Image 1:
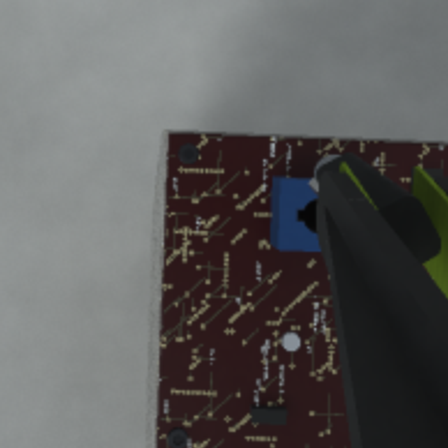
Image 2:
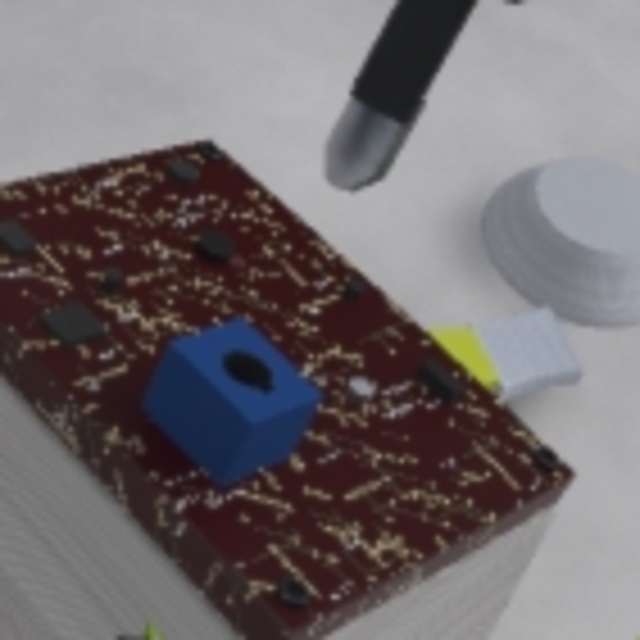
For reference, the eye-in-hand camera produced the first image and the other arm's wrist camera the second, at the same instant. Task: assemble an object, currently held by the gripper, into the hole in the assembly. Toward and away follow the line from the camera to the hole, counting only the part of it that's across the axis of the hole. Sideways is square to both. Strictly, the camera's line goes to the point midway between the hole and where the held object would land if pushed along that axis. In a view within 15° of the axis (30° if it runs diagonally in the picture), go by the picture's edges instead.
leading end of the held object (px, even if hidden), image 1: (329, 170)
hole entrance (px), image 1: (320, 216)
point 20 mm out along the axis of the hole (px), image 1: (337, 223)
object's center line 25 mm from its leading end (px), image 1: (360, 196)
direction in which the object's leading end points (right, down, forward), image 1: [0.03, -0.10, 0.99]
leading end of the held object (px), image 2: (336, 183)
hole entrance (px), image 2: (247, 368)
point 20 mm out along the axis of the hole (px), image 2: (293, 274)
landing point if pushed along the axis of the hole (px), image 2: (223, 418)
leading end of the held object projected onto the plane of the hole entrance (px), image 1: (293, 164)
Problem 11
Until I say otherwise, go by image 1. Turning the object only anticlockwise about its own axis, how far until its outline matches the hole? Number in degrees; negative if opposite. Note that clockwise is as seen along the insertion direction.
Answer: -32
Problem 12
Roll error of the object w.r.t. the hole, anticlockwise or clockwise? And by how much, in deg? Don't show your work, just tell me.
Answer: 32 degrees anticlockwise
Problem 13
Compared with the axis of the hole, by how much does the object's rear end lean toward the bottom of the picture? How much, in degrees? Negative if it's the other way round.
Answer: 9
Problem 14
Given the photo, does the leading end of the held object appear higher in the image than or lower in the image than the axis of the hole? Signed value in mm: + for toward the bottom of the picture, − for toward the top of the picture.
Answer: -12.9
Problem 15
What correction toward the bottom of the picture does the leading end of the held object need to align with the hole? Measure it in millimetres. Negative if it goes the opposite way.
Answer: 12.9
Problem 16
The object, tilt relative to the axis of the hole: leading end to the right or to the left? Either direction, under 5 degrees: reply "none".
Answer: none
